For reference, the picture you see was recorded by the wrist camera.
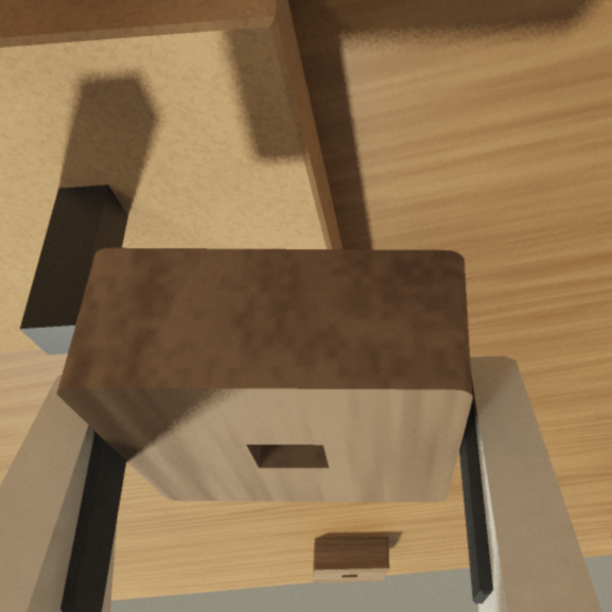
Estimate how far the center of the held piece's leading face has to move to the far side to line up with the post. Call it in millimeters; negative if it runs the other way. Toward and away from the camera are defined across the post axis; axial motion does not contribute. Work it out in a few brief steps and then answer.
Leading end at [299, 335], post at [61, 340]
Gap along the axis ≈ 3.0 mm
Pushed straight on, it lands at [300, 315]
Its miss has a component of 53.0 px to the near side
Scale that way ≈ 3.68 px/mm
Offset = 53.0 / 3.68 = 14.4 mm
Answer: 14.4
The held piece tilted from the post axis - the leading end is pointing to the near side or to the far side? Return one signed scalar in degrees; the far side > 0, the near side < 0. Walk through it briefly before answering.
If it were straight, the held piece would be seen about 62° from end-on
It's seen about 62° from end-on
Its rear end leans 62 - 62 = 0°
Answer: 0
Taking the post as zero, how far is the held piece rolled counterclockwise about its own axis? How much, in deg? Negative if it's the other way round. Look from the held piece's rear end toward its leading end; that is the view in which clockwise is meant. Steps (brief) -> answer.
Across its leading end, its midline runs from [147, 335] to [452, 336]
Matched to the post, that would run from [150, 339] to [452, 331]
So it's rolled about 4° clockwise
Answer: -4
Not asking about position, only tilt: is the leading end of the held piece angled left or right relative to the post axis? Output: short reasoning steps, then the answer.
Leading end at [299, 335]
10 mm back along its center line: [293, 411]
If it were straight, that would be at [297, 411]
The difference has a component of 3.5 px left
At about 8.5 px/mm, that's 3.5 / 8.5 = 0.4 mm
Its rear end leans asin(0.4 / 10) = 2° that way, so its leading end points right
Answer: Right
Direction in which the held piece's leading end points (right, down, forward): [0.00, -0.86, 0.52]
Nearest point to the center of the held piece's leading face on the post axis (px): [56, 361]
